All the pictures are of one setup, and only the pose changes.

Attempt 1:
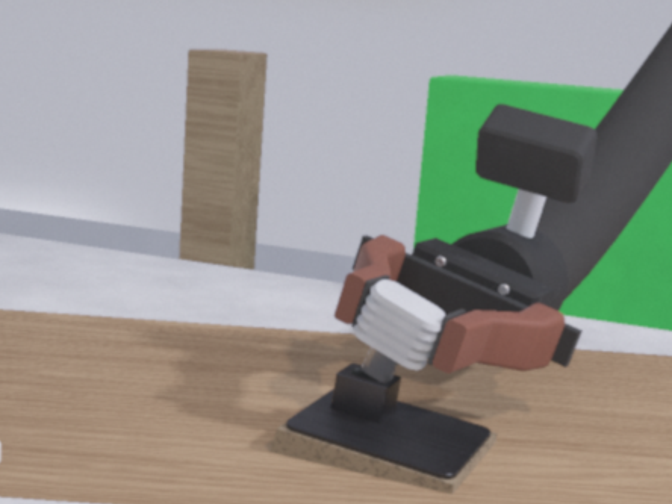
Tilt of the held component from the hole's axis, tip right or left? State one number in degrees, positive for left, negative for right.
13

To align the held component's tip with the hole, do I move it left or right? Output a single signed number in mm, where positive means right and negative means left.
-2.9

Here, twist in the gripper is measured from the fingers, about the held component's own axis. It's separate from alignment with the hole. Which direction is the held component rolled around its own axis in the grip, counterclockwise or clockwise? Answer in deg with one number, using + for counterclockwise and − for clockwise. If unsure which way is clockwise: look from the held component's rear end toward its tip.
7

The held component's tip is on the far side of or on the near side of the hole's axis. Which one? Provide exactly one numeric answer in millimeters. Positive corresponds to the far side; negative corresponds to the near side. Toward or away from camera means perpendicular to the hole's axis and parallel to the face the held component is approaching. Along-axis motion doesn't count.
-2.7

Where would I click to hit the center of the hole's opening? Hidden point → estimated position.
[369, 374]

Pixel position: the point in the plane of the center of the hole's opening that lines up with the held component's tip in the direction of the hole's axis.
[375, 377]

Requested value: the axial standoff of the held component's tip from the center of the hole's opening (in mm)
2.5 mm

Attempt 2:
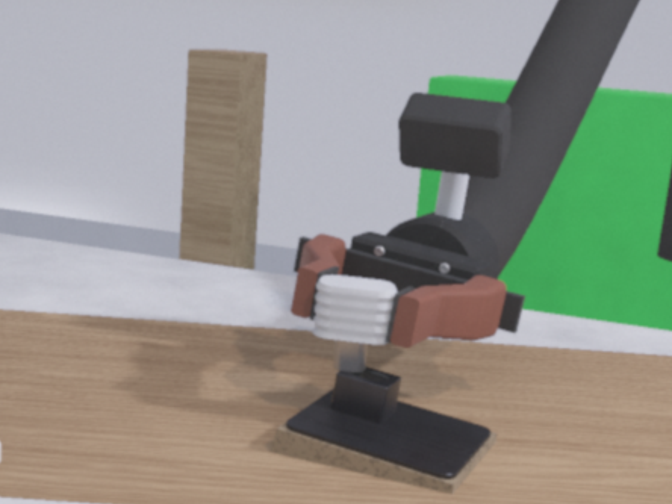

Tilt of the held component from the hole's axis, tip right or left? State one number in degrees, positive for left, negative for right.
-4

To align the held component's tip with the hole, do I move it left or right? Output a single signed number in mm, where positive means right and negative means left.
9.3

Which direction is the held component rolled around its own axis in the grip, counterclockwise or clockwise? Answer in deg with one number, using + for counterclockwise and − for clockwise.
17

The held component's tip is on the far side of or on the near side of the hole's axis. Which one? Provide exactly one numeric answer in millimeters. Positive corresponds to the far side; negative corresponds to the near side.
2.2

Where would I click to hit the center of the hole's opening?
[369, 374]

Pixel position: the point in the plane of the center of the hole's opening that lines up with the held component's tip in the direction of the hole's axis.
[348, 369]

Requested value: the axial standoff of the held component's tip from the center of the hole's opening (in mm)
0.8 mm

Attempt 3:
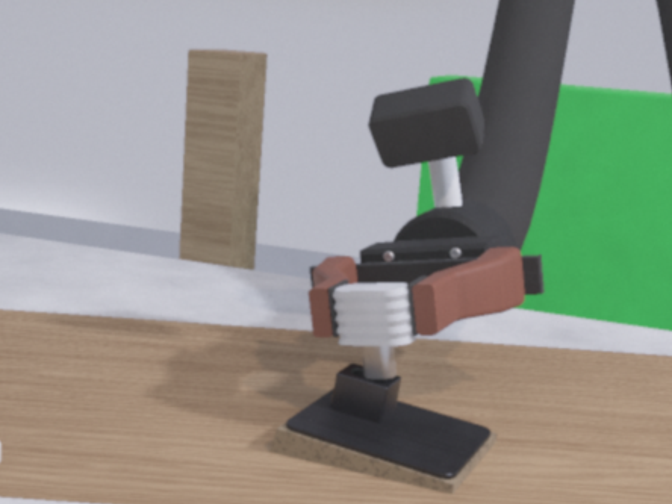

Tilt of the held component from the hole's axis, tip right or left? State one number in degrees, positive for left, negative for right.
-16

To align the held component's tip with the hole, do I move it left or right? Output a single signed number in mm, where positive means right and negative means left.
-5.0

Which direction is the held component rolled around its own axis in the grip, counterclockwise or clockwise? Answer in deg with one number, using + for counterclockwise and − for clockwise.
-6

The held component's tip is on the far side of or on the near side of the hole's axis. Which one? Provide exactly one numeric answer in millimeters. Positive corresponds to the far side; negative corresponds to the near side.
-5.0

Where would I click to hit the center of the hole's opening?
[369, 374]

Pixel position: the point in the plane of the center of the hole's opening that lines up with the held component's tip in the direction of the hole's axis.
[379, 380]

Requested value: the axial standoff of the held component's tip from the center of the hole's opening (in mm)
2.1 mm

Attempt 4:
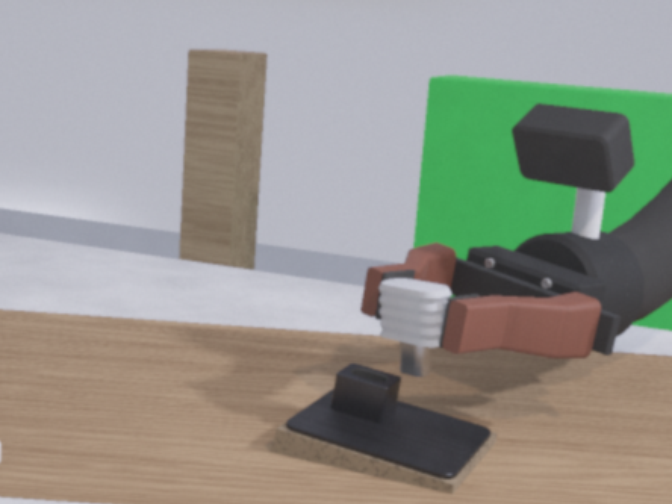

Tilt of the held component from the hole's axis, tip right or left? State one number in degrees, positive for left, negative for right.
-11

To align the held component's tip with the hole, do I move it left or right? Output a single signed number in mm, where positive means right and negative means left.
-19.7

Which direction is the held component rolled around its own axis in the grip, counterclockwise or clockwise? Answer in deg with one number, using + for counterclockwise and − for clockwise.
0

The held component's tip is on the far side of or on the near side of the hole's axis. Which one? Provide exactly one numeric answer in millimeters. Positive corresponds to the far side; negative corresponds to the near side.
3.9

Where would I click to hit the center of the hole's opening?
[369, 374]

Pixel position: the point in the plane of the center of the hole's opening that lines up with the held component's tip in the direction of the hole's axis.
[413, 380]

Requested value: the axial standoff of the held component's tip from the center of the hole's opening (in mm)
3.6 mm

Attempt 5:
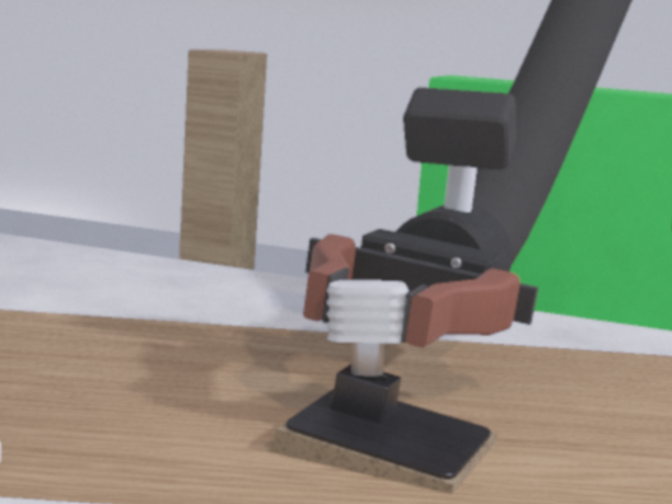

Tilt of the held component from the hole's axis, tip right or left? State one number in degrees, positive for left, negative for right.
-10

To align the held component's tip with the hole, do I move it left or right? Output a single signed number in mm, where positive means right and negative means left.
1.0

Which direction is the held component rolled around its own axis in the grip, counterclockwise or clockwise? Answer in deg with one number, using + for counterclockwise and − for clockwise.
17

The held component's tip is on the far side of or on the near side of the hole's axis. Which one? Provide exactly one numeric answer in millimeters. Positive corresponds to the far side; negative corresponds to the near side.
-2.3

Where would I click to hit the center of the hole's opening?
[369, 374]

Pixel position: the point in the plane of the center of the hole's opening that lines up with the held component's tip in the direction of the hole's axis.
[366, 376]

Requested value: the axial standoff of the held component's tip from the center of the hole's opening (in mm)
1.4 mm

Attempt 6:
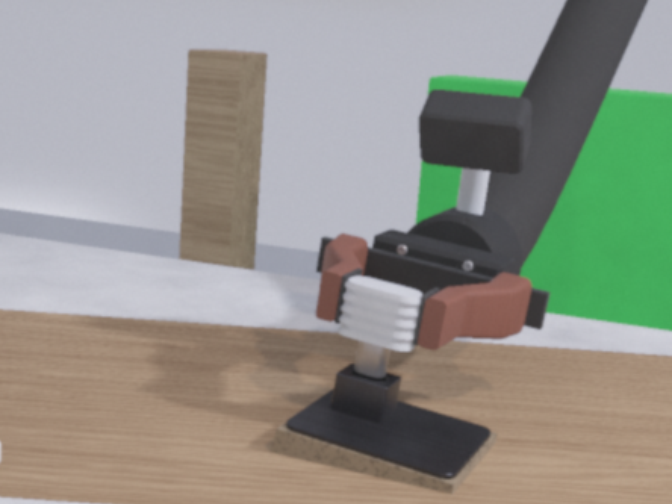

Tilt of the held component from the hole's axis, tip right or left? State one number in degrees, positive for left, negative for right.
0

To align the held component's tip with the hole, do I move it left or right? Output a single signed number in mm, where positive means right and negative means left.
0.0

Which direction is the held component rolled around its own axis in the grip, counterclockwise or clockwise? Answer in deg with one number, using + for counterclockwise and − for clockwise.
0

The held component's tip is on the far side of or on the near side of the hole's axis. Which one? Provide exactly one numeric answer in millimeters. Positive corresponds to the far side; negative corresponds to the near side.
0.0

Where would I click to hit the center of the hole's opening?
[369, 374]

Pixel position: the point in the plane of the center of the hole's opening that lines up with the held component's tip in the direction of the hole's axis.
[369, 374]

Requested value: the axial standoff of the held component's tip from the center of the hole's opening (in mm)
1.1 mm

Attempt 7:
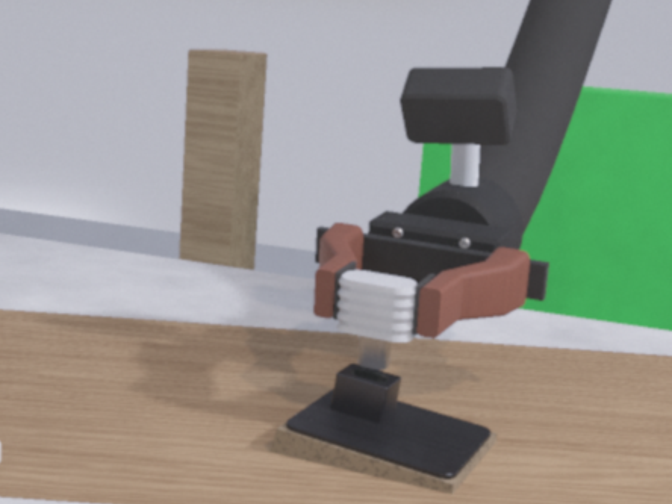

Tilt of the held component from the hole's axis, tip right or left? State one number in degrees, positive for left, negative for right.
-6

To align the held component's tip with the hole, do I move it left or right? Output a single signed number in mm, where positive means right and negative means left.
-1.0

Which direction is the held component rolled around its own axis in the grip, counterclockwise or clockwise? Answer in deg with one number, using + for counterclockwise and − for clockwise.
0

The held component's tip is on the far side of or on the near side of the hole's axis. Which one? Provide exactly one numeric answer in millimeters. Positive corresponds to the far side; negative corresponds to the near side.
1.3

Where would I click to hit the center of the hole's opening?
[369, 374]

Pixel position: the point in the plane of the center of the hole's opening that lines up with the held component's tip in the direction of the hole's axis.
[371, 374]

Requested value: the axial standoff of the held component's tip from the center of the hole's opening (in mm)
4.4 mm

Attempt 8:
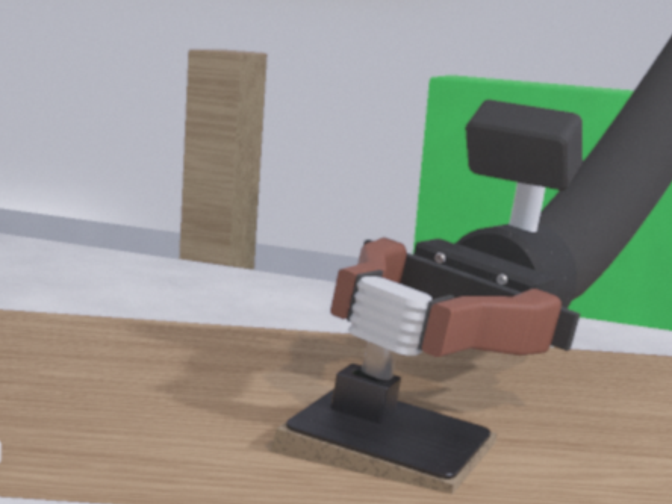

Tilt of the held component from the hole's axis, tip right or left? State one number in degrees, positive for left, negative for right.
3

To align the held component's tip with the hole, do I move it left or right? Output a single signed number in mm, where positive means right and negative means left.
-3.1

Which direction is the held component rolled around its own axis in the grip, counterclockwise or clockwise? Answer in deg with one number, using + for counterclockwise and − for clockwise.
0

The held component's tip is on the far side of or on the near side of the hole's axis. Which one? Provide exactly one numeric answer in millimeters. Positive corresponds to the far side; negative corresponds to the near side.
-0.9

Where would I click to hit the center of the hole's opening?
[369, 374]

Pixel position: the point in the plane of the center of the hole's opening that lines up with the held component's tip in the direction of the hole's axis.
[376, 376]

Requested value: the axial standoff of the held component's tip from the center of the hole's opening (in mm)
1.3 mm
